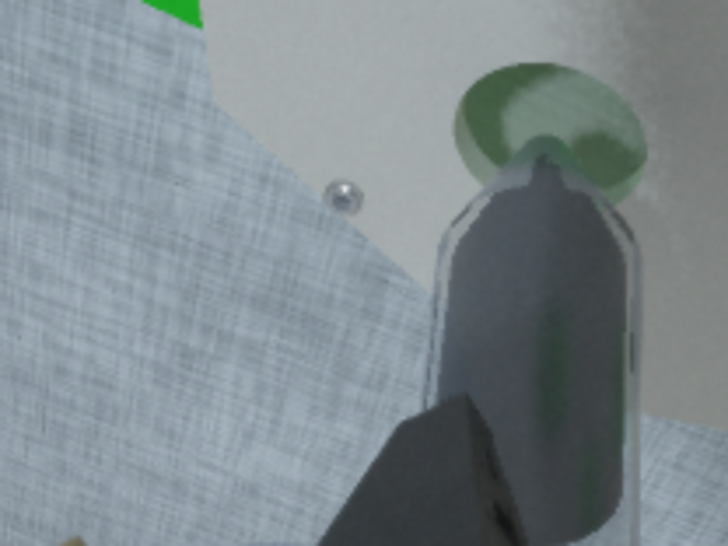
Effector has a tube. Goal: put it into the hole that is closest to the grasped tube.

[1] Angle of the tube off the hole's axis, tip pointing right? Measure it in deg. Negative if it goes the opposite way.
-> -10.5
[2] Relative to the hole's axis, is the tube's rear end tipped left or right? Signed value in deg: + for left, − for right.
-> -10.5
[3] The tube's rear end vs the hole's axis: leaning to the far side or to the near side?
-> Near side
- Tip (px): x=545, y=154
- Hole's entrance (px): x=548, y=143
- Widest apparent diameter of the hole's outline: 198 px
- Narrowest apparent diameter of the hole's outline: 150 px
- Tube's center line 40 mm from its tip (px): x=527, y=438
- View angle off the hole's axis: 42.0°
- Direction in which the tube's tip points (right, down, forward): [0.15, -0.73, 0.66]
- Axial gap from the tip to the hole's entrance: 1.8 mm
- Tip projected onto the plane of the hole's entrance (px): x=549, y=142
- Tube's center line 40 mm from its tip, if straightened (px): x=433, y=447
